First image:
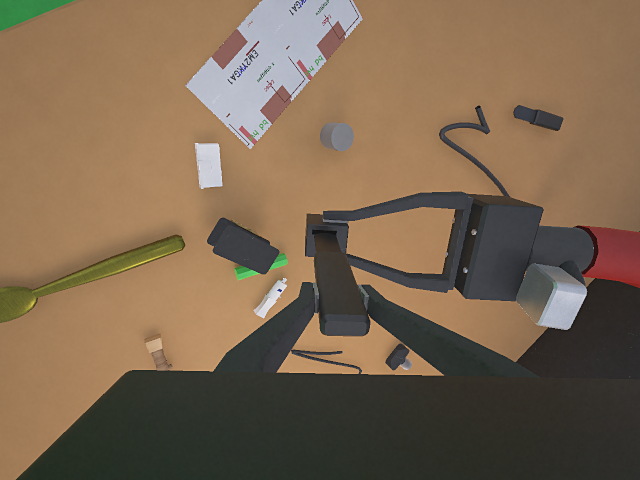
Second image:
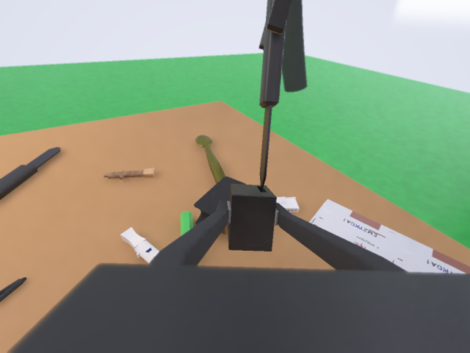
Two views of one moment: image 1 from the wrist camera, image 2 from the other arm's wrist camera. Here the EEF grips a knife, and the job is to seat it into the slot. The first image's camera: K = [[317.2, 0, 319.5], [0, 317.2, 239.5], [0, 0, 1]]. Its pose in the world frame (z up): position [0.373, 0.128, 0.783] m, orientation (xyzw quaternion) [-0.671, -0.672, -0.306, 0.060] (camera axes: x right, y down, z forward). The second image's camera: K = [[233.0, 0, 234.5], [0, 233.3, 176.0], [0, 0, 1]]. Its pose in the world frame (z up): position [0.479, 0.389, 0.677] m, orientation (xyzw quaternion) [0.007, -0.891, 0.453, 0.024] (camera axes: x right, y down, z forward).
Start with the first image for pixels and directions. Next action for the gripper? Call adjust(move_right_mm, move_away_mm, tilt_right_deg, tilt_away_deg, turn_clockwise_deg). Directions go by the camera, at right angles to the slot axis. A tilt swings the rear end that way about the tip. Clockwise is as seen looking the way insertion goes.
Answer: adjust(0.0, 0.0, 0, 0, 0)
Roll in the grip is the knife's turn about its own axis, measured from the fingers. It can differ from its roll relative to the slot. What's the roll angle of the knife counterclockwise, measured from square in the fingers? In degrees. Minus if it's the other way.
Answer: 0
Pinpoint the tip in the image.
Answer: (324, 233)
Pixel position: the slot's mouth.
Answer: (324, 232)
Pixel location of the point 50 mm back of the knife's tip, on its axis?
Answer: (329, 255)
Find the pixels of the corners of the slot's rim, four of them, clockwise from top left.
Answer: (312, 229), (336, 231), (336, 235), (312, 234)
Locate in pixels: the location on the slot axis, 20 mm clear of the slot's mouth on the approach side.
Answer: (326, 240)
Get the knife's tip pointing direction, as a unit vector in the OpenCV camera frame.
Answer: [-0.05, -0.31, 0.95]
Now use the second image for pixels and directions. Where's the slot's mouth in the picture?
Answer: (261, 189)
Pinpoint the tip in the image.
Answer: (261, 186)
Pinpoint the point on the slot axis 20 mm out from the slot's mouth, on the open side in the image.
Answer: (263, 161)
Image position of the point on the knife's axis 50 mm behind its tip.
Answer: (267, 114)
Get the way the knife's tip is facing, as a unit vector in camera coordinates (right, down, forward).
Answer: [-0.06, 0.98, 0.16]
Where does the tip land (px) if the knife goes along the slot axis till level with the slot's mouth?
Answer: (261, 189)
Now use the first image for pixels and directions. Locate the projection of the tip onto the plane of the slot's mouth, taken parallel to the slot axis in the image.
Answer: (324, 232)
